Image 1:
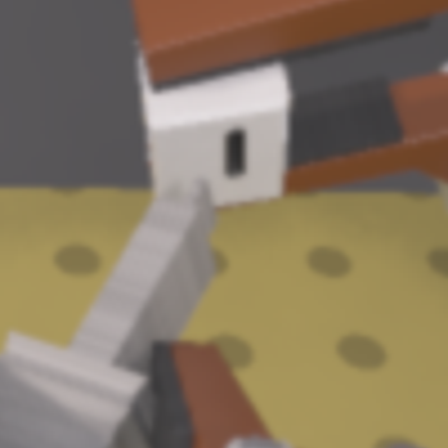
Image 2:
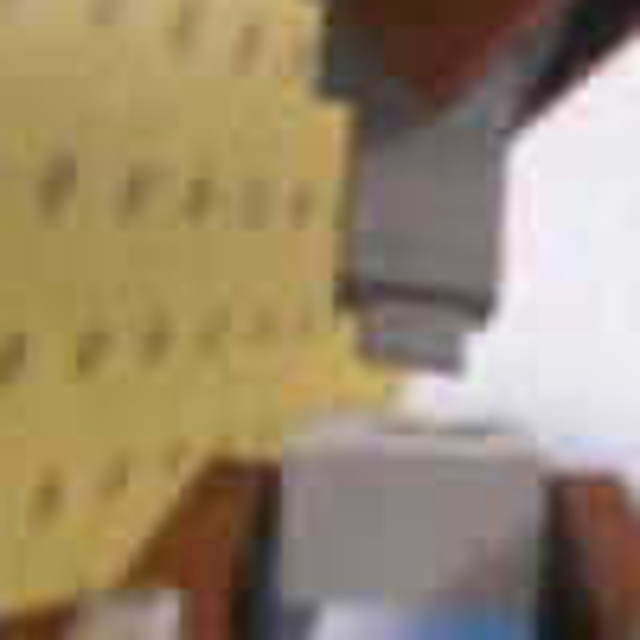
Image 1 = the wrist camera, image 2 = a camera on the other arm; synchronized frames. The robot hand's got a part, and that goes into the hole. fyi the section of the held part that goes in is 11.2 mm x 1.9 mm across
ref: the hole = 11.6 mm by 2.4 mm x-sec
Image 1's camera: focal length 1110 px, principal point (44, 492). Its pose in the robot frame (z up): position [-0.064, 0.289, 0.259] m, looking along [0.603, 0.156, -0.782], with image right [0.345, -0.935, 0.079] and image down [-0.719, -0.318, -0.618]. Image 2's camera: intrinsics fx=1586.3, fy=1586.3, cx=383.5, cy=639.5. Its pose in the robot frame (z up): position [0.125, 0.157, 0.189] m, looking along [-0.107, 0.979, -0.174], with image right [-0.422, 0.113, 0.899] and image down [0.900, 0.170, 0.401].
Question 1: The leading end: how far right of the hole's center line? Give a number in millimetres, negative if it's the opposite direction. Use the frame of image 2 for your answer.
-3
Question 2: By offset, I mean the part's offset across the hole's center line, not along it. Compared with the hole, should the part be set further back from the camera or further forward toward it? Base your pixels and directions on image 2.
Further forward
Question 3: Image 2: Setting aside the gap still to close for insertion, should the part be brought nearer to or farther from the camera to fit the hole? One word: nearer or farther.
nearer
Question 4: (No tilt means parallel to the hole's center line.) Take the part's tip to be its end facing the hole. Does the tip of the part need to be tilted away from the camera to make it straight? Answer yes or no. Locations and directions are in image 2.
yes
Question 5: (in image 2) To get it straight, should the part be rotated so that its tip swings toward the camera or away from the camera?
Away from the camera
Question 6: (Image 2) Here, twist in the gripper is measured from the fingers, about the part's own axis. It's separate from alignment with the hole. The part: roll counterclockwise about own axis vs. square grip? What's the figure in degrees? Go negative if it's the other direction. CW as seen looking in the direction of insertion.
19
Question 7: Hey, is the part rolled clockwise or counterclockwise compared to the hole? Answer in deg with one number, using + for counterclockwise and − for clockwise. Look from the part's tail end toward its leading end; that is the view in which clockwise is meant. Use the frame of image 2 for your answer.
9
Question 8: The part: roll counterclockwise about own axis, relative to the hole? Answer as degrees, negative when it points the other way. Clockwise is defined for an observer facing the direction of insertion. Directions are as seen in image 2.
9
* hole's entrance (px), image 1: (235, 154)
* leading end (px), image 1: (207, 199)
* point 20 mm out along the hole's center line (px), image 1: (253, 265)
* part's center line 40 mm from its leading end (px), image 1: (88, 409)
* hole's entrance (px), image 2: (437, 430)
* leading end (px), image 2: (411, 367)
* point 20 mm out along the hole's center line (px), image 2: (447, 217)
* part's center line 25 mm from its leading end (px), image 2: (427, 151)
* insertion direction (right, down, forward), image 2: [-0.04, 0.96, 0.27]
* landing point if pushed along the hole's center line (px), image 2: (408, 422)
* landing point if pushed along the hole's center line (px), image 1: (203, 169)
